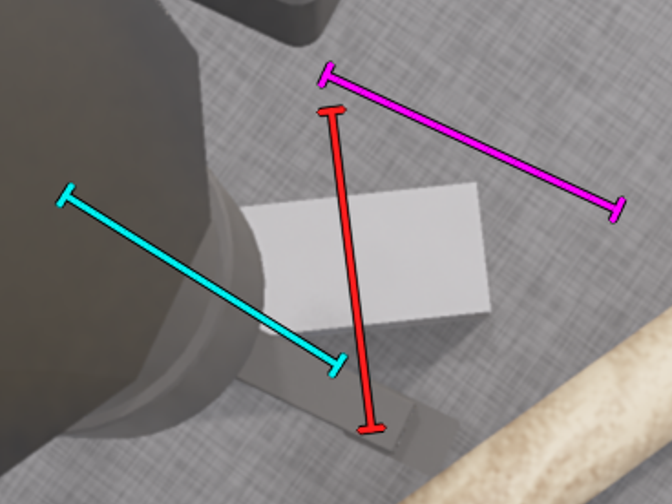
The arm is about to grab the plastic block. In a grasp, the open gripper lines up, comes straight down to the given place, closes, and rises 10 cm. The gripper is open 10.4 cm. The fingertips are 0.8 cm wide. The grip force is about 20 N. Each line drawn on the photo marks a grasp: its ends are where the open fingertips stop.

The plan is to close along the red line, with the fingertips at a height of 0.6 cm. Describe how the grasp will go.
It's held firmly, and lifts cleanly.
